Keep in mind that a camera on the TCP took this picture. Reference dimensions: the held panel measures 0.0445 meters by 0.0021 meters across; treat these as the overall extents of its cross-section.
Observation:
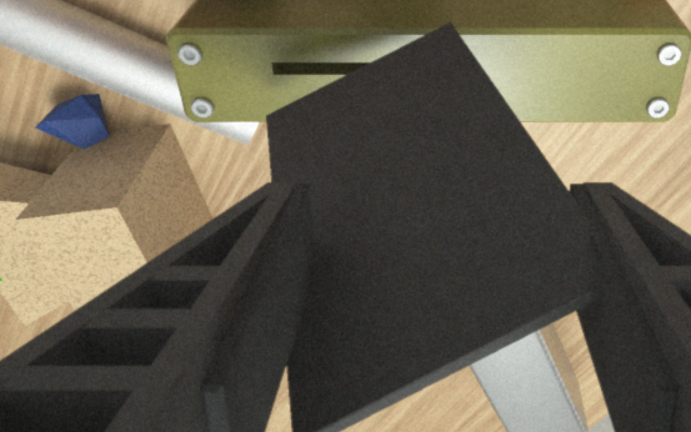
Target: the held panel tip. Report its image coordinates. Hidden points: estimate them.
[360, 71]
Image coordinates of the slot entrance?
[372, 68]
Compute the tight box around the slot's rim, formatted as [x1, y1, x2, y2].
[271, 62, 473, 75]
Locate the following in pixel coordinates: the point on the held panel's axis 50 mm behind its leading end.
[413, 223]
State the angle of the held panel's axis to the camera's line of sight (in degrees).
29°
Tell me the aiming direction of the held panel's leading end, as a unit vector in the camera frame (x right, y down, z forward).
[-0.26, -0.50, 0.82]
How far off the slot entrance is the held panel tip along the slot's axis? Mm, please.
6.8 mm
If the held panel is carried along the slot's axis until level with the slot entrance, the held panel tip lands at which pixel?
[363, 57]
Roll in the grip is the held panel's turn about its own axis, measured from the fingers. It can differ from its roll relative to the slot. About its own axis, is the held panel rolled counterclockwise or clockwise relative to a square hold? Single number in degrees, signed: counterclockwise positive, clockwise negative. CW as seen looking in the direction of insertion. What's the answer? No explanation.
22
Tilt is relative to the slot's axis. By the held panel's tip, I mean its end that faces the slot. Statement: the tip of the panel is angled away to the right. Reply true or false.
false
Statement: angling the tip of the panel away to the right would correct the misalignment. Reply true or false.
true
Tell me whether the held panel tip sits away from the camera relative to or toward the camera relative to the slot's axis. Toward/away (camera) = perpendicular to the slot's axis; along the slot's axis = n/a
toward
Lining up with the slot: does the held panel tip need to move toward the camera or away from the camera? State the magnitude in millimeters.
away, 2.5 mm
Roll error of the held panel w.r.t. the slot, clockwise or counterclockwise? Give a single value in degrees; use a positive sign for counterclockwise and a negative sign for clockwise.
22
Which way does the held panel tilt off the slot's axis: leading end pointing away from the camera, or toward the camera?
away
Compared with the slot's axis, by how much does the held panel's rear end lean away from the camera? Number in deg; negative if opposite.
-4
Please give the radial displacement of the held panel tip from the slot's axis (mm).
3.5 mm
